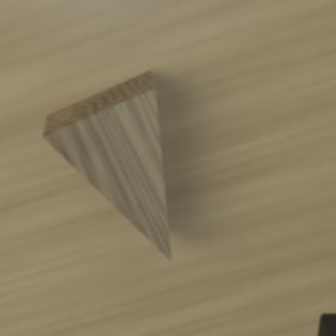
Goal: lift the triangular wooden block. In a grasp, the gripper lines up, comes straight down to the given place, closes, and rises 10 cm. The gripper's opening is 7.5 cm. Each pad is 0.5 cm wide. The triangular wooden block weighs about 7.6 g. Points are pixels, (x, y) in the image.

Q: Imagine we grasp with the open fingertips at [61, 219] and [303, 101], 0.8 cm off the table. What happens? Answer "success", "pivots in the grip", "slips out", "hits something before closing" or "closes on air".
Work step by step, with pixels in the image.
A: Way in: clear.
The fingers overlap it by 0.8 cm from their tips.
Width at the pads: 1.5 cm
Once gripped, the pads press on it about 20° from head-on.
Weight: about 7.6 g
Center of mass: [123, 153], 1.0 cm horizontally from the middle of where it's gripped
The pads can hold that.
Answer: success
